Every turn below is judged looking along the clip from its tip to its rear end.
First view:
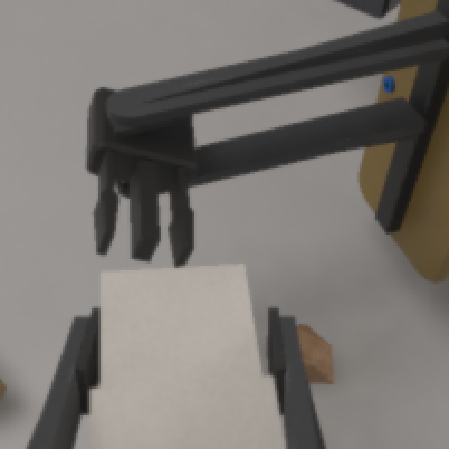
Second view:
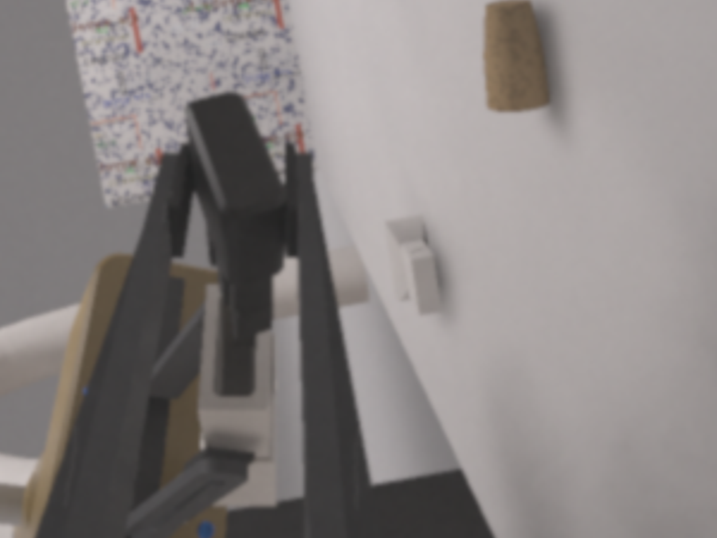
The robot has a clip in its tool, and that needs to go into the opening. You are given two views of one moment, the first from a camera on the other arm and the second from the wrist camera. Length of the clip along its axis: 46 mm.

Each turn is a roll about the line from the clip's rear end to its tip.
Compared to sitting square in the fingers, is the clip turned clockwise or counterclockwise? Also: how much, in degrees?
clockwise, 20°

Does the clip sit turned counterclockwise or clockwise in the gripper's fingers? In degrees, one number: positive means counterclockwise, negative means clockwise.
-20
